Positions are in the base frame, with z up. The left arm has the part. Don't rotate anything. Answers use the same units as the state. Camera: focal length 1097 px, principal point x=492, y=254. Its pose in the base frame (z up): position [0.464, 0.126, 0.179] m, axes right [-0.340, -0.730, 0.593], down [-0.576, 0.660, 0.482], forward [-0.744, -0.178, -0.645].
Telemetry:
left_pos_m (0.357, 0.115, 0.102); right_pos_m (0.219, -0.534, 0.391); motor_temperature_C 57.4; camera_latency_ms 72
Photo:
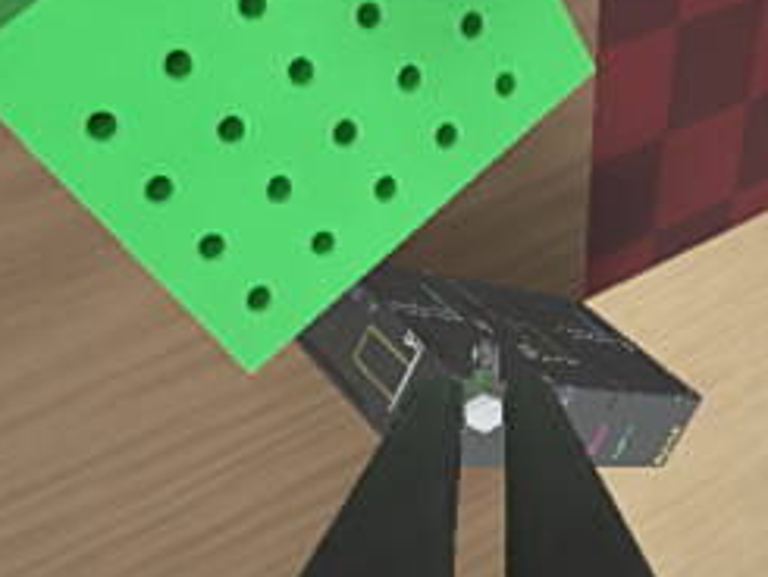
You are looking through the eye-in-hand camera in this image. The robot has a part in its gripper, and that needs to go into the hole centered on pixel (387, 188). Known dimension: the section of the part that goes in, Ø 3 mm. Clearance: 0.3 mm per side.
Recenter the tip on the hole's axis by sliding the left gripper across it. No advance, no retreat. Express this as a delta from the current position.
(0.012, -0.006, -0.002)

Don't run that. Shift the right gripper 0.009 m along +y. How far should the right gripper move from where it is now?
(0.000, 0.009, 0.000)
